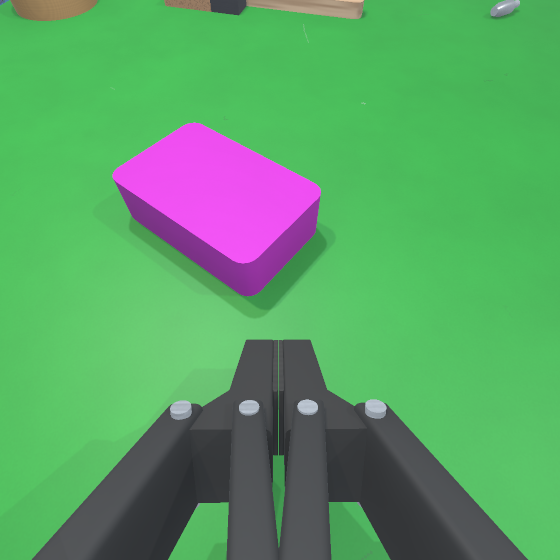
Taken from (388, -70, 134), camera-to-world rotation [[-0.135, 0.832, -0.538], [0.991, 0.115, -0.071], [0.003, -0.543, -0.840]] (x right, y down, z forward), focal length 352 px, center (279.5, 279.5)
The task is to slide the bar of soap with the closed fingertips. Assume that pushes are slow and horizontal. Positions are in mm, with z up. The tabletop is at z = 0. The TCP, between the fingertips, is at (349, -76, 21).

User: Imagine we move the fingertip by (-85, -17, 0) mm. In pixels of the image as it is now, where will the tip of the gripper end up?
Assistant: (268, 186)

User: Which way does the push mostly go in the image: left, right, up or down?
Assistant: up

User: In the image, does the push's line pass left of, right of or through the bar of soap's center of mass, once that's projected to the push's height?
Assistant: Right of it

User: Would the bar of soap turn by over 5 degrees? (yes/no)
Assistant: yes
